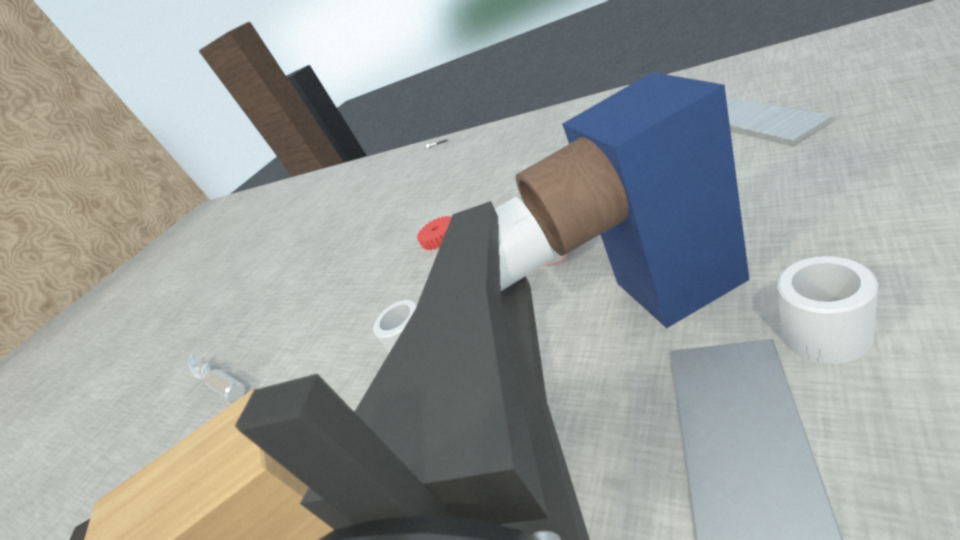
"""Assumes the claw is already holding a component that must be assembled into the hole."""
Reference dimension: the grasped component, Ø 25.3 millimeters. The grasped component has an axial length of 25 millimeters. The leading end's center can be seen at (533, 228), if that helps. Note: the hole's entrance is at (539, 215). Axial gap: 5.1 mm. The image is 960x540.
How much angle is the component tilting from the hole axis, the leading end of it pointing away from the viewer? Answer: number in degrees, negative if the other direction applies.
-0.9
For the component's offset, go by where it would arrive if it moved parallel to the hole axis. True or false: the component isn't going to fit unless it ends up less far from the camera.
False
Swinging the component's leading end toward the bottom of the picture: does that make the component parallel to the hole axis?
Yes
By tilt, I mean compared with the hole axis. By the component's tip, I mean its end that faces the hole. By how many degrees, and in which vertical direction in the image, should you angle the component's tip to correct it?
1.8° down
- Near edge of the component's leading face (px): (538, 225)
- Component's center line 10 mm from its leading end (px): (509, 243)
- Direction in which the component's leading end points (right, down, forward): [0.85, -0.53, 0.01]
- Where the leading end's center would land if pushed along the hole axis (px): (545, 221)
